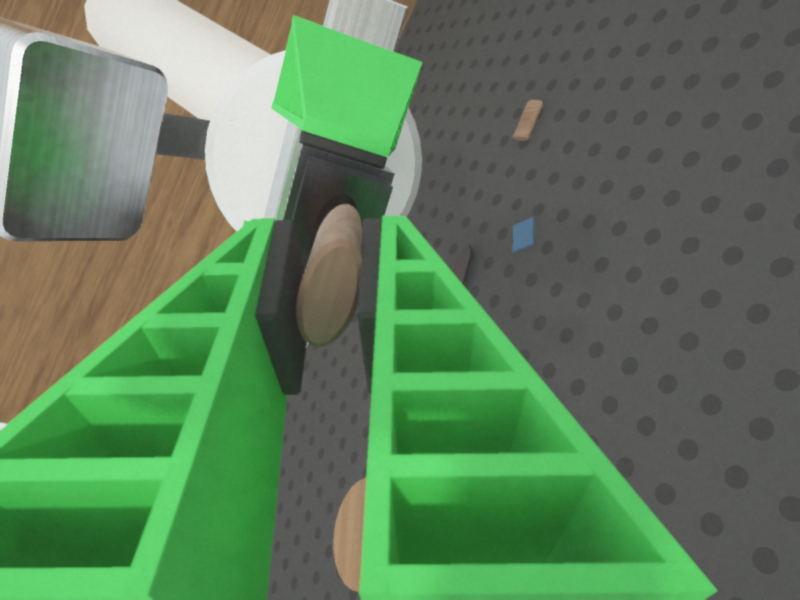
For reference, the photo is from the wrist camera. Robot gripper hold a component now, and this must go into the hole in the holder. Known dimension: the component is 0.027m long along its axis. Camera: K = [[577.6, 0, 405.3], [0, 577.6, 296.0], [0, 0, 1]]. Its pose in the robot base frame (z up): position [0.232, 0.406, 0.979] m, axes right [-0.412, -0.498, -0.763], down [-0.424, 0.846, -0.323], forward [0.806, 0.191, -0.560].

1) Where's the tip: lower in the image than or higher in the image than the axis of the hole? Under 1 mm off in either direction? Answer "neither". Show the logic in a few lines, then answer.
Tip at (337, 245), hole at (334, 234)
Gap along the axis ≈ 8.5 mm
Pushed straight in, it lands at (334, 233)
Its miss has a component of 0.7 px toward the top of the picture
Scale that way ≈ 5.6 px/mm
Offset = 0.7 / 5.6 = 0.1 mm
Answer: neither
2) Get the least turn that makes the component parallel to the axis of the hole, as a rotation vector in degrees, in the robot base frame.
[0, -5, 1]
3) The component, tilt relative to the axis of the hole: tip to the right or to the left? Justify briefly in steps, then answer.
Tip at (337, 245)
20 mm back along its center line: (332, 279)
If it were straight, that would be at (345, 281)
The difference has a component of 13.0 px to the left
At about 7.79 px/mm, that's 13.0 / 7.79 = 1.7 mm
Its tail end leans asin(1.7 / 20) = 5° that way, so its tip points to the right
Answer: right
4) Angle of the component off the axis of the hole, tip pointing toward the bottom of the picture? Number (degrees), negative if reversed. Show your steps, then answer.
Tip at (337, 245)
20 mm back along its center line: (332, 279)
If it were straight, that would be at (345, 281)
The difference has a component of 2.9 px toward the top of the picture
At about 7.4 px/mm, that's 2.9 / 7.4 = 0.4 mm
Its tail end leans asin(0.4 / 20) = 1° that way, so its tip points toward the bottom of the picture
Answer: 1
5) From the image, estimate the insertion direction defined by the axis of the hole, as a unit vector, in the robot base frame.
[0.96, -0.01, -0.29]
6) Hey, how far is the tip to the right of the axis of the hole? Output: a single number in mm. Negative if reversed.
0.0
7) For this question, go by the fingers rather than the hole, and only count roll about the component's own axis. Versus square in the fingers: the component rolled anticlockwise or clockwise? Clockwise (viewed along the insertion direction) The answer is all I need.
clockwise
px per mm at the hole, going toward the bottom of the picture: 5.6
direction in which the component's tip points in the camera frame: [-0.08, -0.30, 0.95]
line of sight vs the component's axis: 13°
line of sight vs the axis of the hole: 13°
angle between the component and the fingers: 32°
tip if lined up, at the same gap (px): (336, 246)
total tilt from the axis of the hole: 5°
